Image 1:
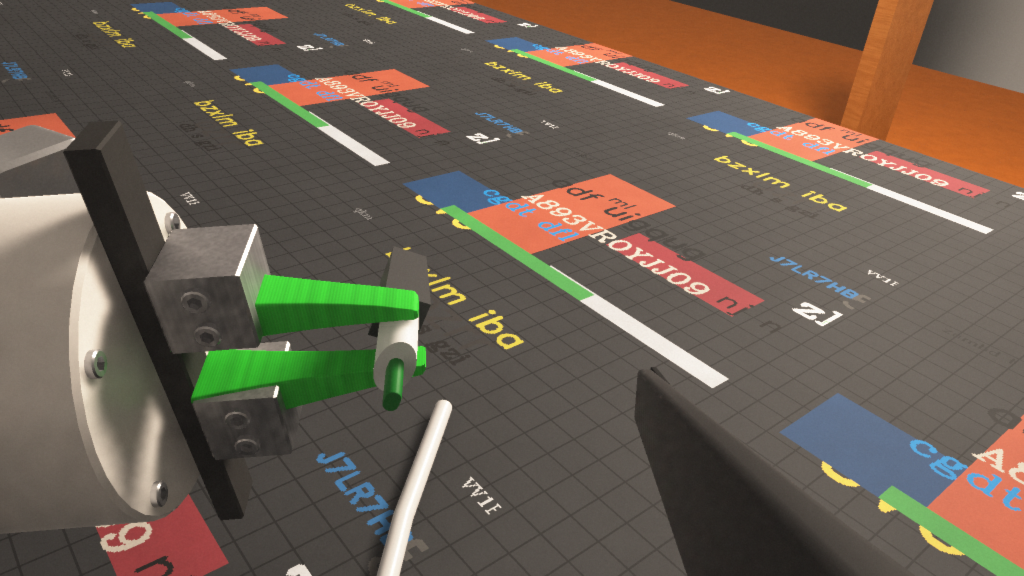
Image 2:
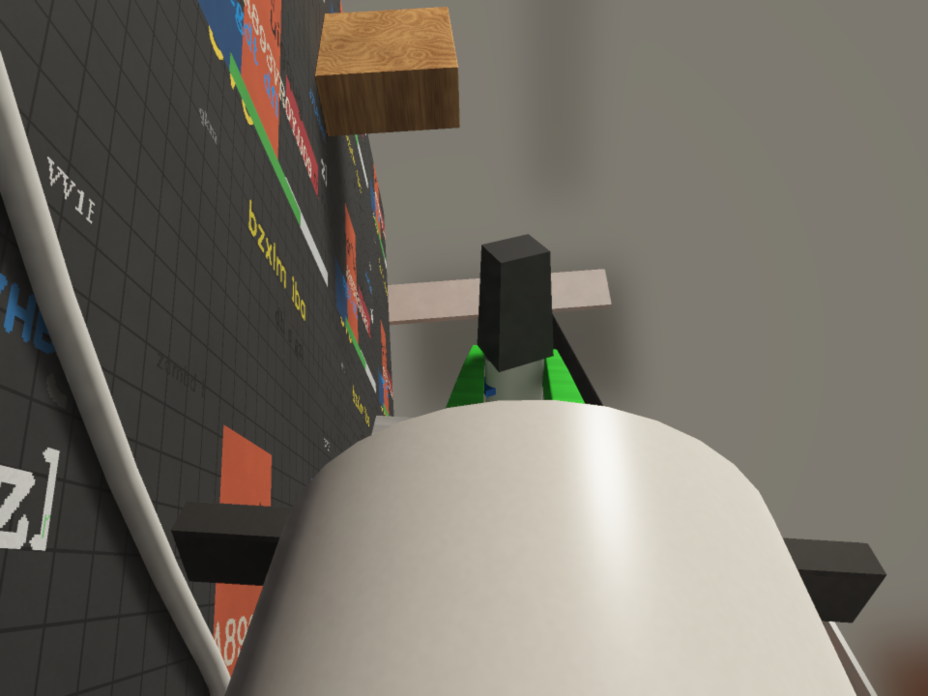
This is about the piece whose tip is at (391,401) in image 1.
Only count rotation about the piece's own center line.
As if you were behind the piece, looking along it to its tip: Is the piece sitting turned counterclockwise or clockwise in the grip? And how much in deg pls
25 degrees counterclockwise
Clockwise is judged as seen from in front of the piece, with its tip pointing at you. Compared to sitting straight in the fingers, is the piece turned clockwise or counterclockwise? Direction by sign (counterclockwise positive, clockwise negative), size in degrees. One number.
-25
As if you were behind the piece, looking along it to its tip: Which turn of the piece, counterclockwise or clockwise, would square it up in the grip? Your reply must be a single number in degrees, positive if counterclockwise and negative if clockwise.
-25
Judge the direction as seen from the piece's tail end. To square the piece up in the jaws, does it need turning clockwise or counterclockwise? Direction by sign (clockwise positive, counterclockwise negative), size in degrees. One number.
25
